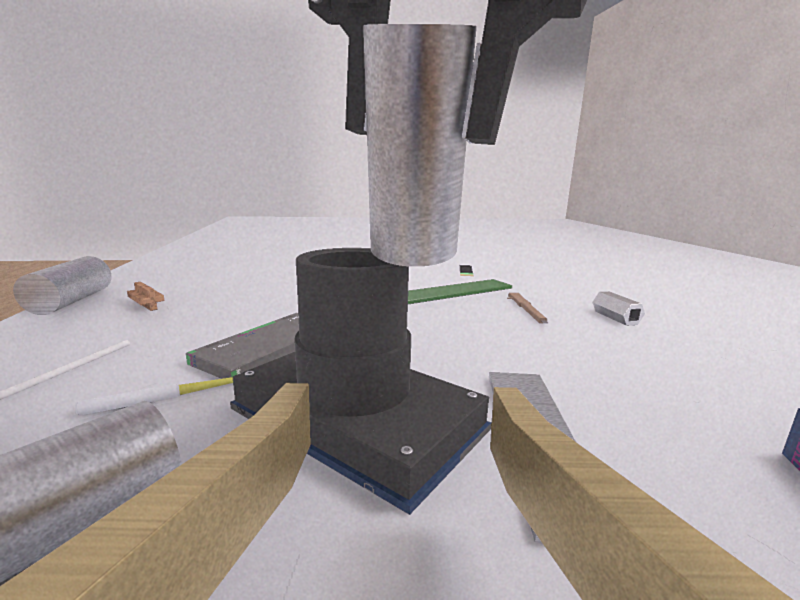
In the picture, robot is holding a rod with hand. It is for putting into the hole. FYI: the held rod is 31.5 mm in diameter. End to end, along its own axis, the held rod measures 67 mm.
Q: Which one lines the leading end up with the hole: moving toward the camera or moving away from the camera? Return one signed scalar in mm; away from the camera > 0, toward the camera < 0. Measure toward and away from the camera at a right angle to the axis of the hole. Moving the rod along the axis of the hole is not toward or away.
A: +15.4
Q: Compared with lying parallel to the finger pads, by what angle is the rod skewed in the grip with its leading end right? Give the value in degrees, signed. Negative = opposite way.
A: -1
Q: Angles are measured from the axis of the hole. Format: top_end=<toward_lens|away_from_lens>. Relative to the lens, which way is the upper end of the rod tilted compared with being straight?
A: top_end=toward_lens
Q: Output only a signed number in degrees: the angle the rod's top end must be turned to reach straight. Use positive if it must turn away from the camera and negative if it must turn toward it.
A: 14
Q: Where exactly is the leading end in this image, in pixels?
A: (413, 247)
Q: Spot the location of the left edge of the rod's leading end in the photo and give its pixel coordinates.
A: (370, 247)
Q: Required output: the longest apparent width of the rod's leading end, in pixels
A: 86
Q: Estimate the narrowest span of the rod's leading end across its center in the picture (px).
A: 36
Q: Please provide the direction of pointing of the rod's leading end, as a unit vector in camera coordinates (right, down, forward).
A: [-0.01, 0.85, 0.53]
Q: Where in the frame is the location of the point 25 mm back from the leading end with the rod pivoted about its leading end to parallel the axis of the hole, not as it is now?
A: (416, 175)
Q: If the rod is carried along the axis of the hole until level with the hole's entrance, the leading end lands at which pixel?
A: (413, 266)
